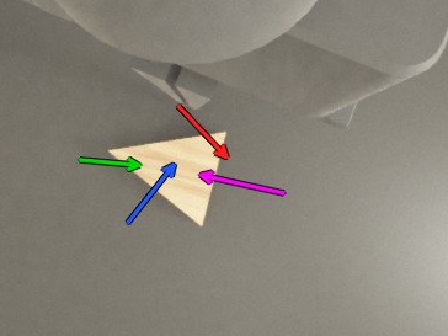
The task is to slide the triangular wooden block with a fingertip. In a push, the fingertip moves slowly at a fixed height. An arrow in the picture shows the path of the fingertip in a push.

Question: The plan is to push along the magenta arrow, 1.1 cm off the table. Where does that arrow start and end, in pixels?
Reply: From (283, 193) to (201, 175)

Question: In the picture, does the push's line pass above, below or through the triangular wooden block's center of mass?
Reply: Through it

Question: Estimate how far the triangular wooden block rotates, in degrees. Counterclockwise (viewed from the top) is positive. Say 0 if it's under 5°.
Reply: 0
